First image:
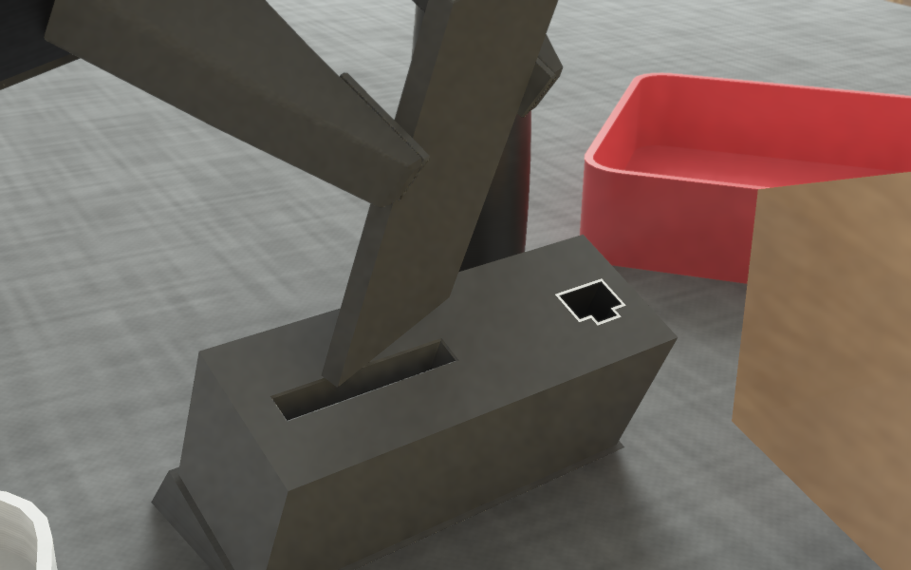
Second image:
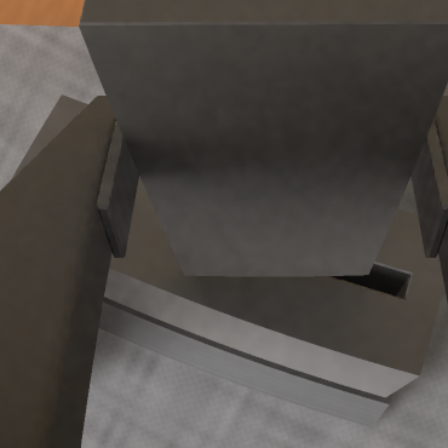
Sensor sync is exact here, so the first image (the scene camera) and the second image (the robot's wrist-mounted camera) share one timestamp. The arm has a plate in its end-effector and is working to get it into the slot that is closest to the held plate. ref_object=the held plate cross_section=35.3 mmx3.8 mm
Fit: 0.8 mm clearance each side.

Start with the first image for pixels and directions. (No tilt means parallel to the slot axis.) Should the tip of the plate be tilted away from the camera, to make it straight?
Yes
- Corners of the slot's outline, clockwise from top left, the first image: (272, 397), (441, 339), (456, 359), (287, 419)
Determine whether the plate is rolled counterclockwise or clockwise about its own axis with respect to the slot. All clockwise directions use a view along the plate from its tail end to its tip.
Counterclockwise
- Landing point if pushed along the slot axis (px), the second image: (276, 272)
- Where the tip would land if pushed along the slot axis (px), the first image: (385, 345)
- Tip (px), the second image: (276, 267)
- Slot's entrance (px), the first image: (368, 377)
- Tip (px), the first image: (388, 335)
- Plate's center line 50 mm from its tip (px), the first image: (459, 120)
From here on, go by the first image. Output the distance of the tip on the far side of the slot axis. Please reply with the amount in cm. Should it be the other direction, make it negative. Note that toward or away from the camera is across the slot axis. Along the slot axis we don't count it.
0.9
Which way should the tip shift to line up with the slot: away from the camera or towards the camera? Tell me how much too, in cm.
Towards, 0.9 cm
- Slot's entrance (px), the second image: (319, 258)
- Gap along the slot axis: 0.3 cm
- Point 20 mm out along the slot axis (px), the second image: (329, 222)
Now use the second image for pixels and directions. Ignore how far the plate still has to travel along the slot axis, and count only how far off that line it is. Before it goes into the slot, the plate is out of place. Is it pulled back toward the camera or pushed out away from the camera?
Pulled back
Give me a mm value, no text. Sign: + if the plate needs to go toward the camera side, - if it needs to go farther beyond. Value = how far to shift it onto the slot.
-4
